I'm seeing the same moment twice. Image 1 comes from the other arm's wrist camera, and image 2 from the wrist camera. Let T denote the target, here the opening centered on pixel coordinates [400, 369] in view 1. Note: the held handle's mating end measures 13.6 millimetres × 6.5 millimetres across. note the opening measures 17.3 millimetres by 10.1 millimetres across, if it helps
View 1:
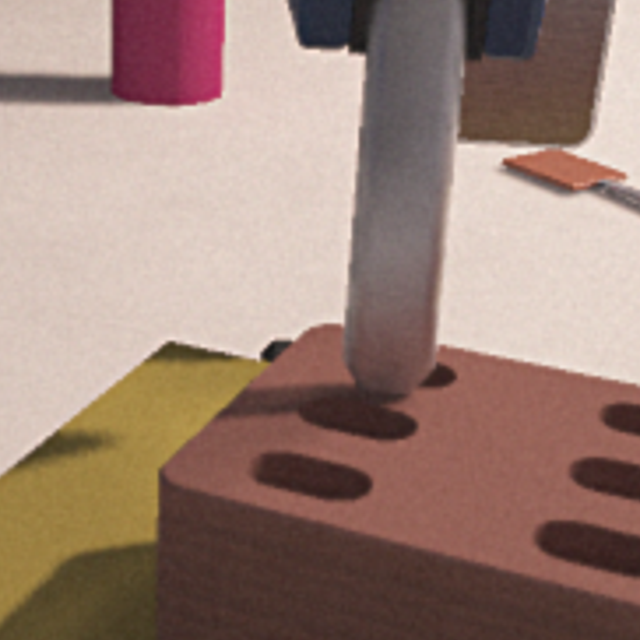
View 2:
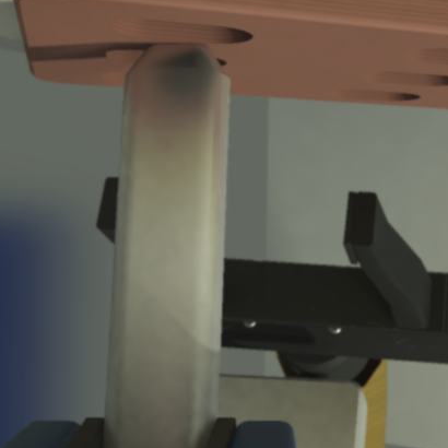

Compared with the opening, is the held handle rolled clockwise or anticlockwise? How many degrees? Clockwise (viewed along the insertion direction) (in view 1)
21° anticlockwise
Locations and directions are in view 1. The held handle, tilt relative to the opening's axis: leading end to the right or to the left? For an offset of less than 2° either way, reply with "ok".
ok
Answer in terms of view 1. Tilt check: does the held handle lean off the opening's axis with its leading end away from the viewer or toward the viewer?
Toward
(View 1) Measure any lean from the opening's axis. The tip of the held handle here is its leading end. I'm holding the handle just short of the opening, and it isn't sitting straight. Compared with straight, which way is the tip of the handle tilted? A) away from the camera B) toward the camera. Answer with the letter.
B
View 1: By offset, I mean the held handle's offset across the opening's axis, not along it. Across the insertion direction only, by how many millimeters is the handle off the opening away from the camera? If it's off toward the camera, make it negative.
-8 mm
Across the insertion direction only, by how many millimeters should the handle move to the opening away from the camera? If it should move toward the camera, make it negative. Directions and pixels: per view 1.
+8 mm
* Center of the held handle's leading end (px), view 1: [386, 388]
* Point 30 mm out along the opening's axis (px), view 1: [417, 178]
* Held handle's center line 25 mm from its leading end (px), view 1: [400, 219]
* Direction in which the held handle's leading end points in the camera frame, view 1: [-0.05, 0.96, 0.29]
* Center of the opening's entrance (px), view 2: [182, 32]
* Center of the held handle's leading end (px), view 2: [179, 49]
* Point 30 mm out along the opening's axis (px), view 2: [178, 277]
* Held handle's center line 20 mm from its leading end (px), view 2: [172, 198]
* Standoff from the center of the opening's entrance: 0 mm
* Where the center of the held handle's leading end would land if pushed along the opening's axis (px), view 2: [179, 46]
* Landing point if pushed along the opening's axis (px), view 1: [385, 391]
